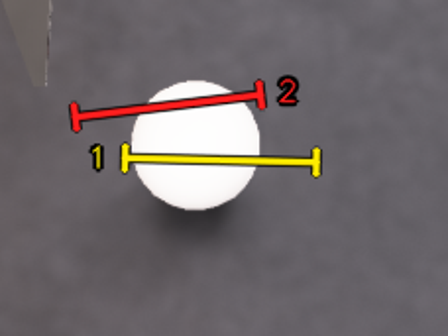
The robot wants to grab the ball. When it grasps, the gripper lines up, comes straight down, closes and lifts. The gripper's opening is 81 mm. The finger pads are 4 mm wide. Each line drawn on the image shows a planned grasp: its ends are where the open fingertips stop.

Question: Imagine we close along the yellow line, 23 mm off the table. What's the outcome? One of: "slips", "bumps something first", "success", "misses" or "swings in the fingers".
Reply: success
